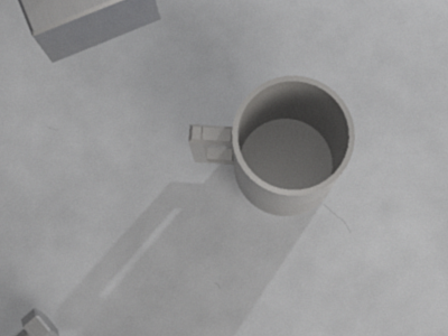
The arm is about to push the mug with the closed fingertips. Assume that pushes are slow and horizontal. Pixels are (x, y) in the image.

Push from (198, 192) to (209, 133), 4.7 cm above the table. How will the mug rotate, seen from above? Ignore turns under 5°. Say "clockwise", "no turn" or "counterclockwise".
clockwise
